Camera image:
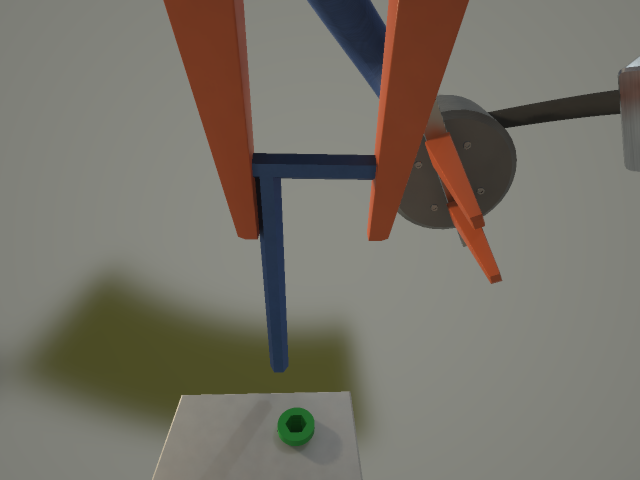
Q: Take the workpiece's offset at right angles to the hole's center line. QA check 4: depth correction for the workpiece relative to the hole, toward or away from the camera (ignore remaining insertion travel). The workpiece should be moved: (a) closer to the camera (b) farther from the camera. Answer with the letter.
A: a

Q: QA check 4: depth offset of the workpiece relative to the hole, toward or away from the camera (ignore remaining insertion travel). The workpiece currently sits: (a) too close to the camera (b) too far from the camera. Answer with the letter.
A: b

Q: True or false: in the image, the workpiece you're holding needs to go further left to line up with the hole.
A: False

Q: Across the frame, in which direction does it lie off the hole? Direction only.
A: left

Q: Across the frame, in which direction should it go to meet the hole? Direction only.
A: right

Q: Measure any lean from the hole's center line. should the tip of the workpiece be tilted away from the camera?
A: no

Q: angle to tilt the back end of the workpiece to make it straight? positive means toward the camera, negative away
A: -5°

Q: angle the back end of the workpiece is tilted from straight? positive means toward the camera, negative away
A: +5°
